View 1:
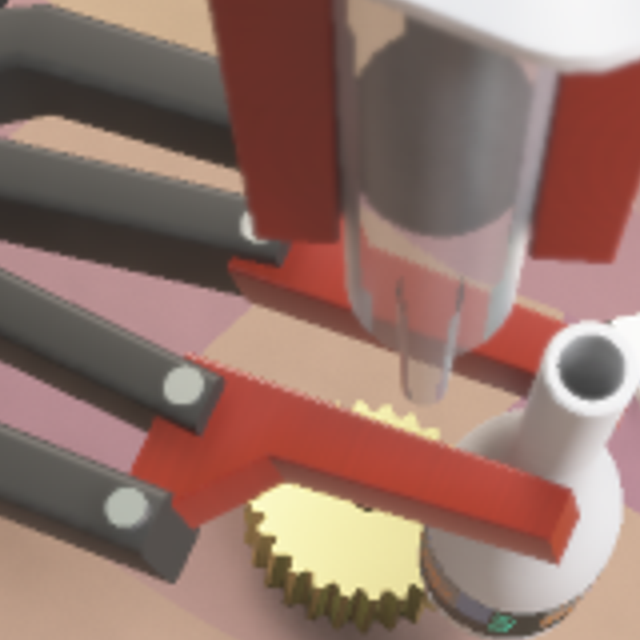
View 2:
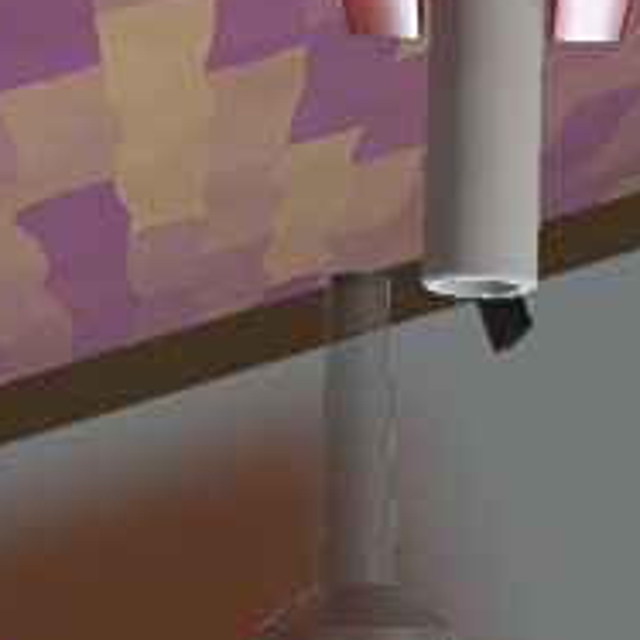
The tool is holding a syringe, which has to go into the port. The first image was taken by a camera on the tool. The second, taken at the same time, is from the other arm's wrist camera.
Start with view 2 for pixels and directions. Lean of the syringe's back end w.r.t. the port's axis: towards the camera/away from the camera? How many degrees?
towards, 2.6 degrees
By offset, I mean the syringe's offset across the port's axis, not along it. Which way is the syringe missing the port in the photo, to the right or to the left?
It's missing it to the left.
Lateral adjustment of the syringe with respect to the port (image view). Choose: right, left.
Right
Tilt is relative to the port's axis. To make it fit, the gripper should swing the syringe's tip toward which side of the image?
Right
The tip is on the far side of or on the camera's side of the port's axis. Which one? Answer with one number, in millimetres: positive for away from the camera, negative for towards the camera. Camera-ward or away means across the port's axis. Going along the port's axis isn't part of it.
-13.5
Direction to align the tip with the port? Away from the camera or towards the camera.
away
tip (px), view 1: [424, 383]
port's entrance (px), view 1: [591, 367]
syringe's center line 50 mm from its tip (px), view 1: [442, 129]
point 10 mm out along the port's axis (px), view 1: [607, 333]
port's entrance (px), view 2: [479, 287]
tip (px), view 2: [358, 279]
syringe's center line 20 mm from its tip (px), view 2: [356, 557]
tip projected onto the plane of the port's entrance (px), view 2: [359, 249]
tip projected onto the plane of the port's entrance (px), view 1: [422, 390]
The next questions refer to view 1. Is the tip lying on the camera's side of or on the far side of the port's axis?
camera's side
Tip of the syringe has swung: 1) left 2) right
2
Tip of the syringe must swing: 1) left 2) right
1
